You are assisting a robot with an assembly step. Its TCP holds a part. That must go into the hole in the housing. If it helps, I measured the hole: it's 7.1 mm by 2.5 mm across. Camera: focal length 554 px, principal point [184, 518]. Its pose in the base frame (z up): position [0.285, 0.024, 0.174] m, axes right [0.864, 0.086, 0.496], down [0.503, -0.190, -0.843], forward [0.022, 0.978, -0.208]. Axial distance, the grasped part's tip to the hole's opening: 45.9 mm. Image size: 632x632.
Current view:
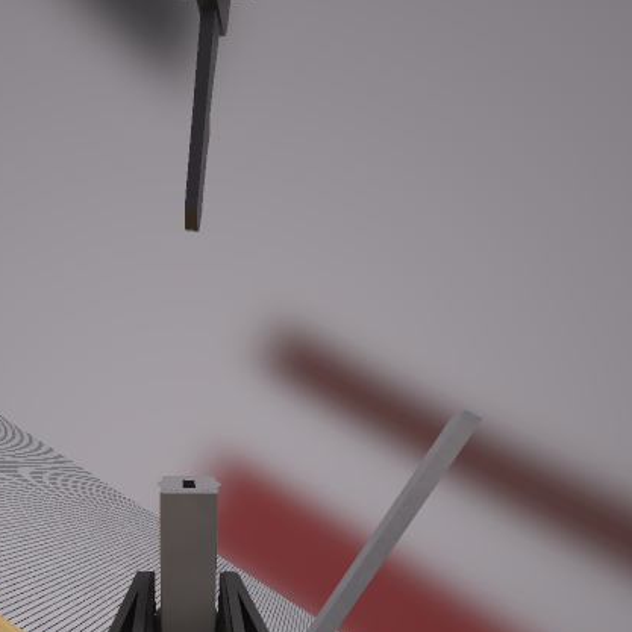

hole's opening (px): [188, 484]
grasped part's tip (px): [192, 230]
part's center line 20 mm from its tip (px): [204, 94]
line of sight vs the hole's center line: 77°
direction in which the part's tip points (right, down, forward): [-0.09, 0.93, 0.35]
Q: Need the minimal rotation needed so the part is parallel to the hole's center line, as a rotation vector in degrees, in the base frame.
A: [-3, -5, -2]
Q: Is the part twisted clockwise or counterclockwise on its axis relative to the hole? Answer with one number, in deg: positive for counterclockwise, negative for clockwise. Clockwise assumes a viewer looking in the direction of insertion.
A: -10
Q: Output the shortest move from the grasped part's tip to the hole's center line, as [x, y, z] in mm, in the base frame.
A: [-0.2, 1.4, 0.0]
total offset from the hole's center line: 1.4 mm
